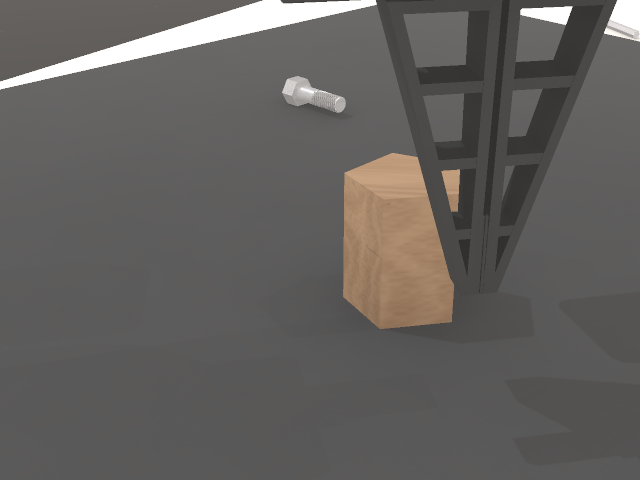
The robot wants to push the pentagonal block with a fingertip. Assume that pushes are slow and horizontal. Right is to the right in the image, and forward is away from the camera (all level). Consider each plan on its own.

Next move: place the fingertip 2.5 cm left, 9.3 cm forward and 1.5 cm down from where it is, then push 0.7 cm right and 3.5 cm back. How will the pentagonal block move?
It slides along with almost no turn.

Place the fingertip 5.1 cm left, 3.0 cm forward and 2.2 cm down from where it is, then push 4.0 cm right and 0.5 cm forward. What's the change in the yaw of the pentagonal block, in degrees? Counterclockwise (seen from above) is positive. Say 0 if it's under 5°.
28
